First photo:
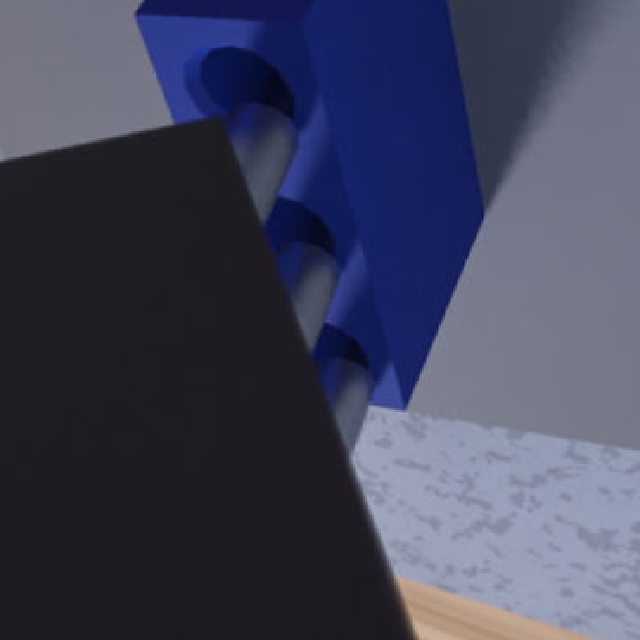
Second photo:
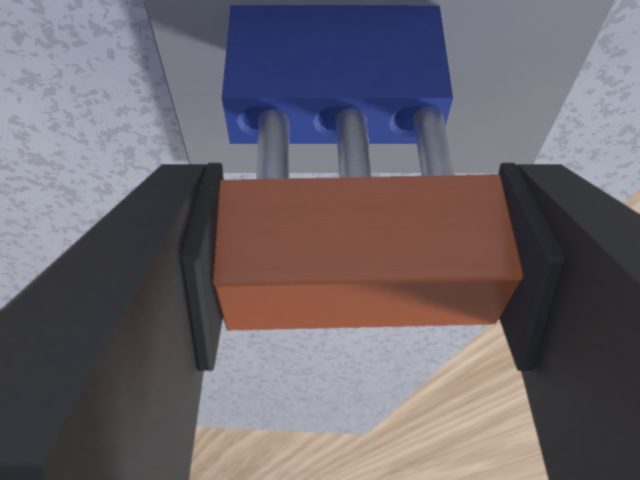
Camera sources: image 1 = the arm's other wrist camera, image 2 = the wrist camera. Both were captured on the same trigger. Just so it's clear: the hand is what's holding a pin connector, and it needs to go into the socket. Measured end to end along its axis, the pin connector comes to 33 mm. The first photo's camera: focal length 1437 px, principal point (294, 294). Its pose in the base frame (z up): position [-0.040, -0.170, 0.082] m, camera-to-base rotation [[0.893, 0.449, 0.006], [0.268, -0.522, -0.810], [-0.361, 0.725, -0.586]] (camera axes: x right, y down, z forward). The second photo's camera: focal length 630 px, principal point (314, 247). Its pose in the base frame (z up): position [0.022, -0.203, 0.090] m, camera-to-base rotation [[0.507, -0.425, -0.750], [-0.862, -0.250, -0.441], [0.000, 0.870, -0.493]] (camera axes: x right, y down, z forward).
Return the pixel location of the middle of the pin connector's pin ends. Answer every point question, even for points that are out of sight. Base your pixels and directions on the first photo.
(307, 266)
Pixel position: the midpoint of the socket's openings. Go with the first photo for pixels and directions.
(283, 234)
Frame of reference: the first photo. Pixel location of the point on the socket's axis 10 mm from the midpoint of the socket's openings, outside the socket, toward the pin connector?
(224, 347)
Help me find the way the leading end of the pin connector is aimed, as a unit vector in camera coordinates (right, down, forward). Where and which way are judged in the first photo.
[0.31, -0.75, 0.59]
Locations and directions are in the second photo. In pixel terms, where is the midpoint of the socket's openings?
(336, 122)
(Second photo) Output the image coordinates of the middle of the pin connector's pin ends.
(351, 119)
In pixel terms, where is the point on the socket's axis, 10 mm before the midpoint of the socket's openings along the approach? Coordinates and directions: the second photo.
(337, 173)
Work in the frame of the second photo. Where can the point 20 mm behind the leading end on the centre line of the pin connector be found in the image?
(359, 225)
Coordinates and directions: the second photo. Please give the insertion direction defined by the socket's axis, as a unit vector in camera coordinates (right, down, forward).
[0.00, -0.87, 0.49]
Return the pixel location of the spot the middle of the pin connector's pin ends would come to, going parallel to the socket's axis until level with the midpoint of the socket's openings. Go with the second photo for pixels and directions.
(350, 116)
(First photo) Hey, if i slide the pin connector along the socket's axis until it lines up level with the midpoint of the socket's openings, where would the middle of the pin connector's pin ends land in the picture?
(310, 260)
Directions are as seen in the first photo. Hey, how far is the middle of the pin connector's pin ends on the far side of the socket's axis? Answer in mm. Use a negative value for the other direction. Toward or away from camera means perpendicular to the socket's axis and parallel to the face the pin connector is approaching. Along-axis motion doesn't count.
+1
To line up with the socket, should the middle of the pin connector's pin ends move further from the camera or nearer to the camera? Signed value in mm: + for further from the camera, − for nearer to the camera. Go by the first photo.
-1
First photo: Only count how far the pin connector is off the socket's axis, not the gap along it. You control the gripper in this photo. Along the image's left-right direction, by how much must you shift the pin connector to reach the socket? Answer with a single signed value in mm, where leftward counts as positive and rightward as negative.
+2 mm
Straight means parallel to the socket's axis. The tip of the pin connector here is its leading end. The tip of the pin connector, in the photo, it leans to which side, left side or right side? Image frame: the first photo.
left
